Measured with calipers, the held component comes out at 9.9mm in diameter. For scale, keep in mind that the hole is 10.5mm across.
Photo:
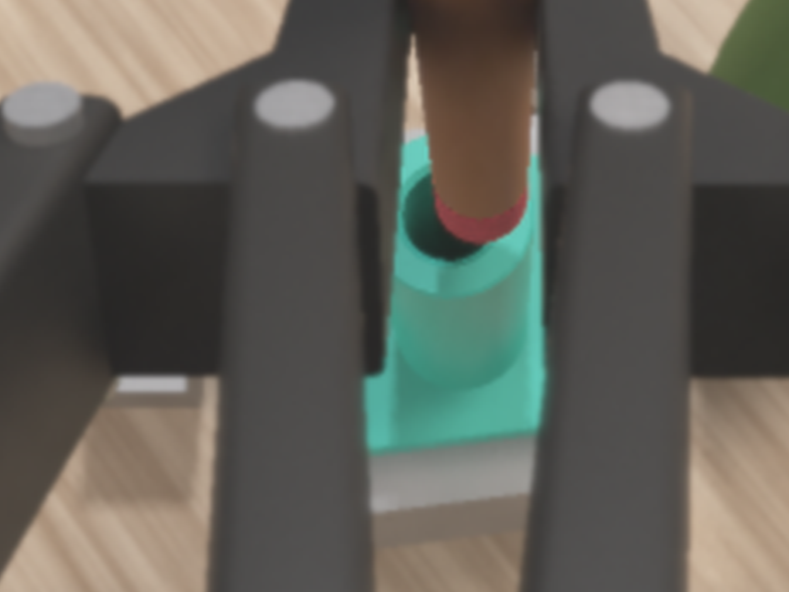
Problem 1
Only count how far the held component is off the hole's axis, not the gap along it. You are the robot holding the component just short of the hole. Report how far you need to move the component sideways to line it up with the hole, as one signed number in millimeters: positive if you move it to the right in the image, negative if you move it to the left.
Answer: -4 mm
